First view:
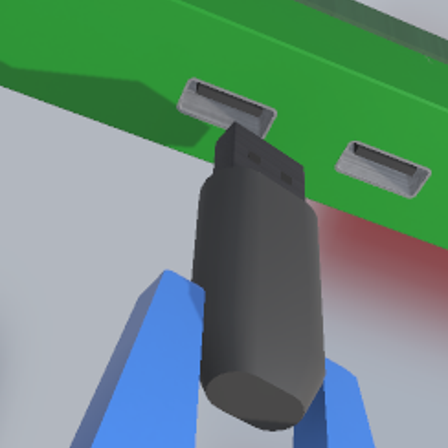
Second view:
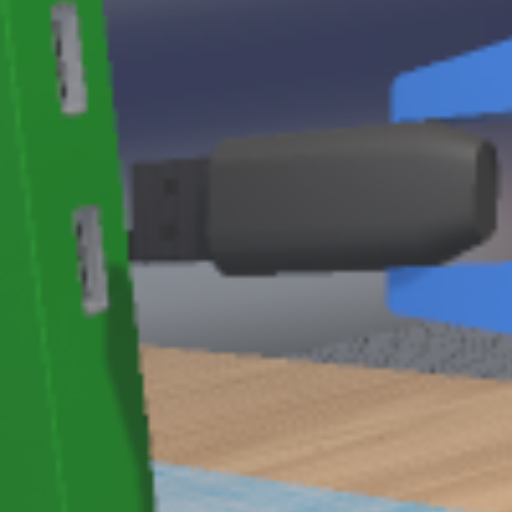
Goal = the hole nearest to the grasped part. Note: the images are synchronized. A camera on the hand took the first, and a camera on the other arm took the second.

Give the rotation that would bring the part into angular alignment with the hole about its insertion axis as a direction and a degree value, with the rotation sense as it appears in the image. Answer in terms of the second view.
anticlockwise 13.8 deg

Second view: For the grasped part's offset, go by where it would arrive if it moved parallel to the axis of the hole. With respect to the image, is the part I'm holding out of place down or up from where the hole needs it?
up

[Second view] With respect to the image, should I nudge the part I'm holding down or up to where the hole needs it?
down
